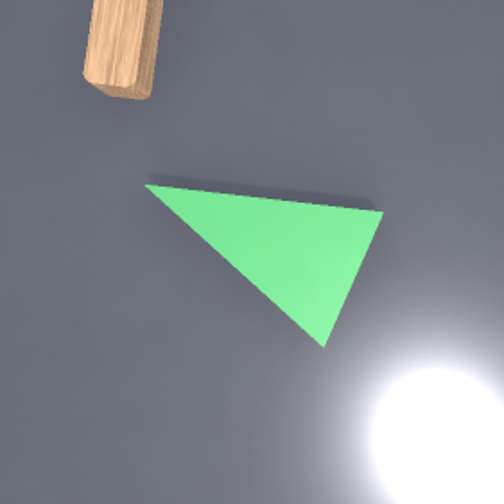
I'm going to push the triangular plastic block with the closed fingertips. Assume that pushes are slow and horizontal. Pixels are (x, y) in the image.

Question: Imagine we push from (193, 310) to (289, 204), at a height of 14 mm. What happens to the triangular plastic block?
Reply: It slides, and turns clockwise by about 45° (seen from above).
